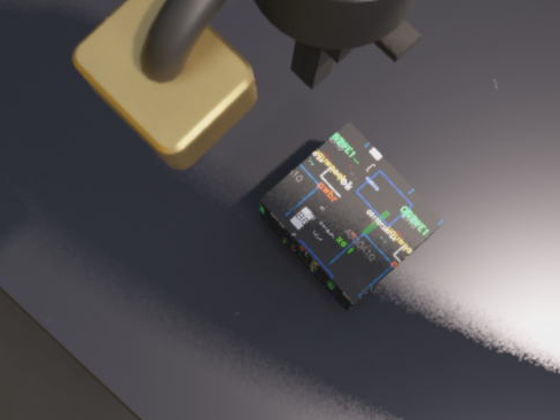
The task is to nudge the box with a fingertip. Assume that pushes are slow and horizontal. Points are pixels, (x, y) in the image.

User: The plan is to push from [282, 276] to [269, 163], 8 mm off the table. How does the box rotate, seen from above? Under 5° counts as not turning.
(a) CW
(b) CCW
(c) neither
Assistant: a

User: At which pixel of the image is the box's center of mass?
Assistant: [347, 219]

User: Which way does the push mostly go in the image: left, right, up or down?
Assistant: up
